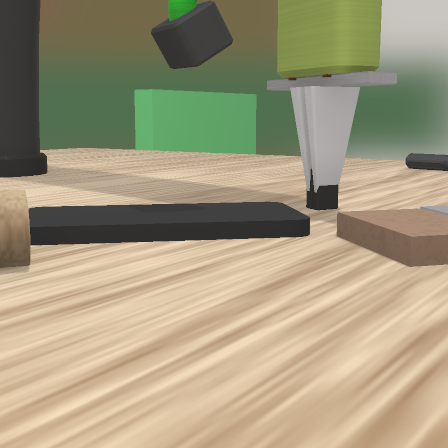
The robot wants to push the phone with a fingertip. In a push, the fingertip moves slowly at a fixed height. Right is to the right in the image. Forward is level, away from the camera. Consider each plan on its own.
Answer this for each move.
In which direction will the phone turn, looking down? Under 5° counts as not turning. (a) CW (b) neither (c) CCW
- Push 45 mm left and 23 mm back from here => b
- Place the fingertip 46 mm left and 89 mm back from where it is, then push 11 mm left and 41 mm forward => c
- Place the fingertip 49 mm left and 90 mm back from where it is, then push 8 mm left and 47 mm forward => c
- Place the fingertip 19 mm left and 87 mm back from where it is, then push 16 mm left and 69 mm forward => c
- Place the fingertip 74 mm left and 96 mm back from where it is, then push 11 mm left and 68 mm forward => c
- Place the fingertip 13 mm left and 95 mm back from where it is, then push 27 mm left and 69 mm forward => c
